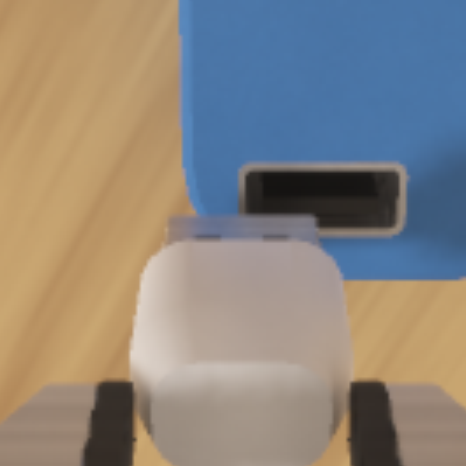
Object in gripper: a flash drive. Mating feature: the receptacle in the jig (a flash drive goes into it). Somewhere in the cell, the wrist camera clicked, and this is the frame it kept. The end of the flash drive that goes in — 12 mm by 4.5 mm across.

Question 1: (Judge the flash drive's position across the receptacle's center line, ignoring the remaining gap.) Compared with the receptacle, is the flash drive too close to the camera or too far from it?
Too far
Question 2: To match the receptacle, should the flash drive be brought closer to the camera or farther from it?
Closer
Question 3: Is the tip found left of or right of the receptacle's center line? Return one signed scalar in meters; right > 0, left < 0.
-0.0068
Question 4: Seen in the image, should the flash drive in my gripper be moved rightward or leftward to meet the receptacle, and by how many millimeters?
Rightward, 6.8 mm
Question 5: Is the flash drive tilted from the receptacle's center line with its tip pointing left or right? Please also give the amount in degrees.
0°
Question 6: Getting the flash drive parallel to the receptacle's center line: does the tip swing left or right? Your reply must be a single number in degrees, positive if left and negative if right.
0
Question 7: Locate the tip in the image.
[241, 241]
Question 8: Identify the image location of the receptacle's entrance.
[321, 199]
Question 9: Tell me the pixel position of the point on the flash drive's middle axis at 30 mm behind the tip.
[241, 417]
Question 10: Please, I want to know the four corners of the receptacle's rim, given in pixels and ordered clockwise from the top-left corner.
[245, 169], [399, 169], [396, 228], [245, 228]
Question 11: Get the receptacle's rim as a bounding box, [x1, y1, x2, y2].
[245, 169, 399, 228]
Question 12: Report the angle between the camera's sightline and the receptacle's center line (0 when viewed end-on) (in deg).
20°
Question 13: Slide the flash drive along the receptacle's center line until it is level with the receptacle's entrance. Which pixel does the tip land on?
[241, 222]
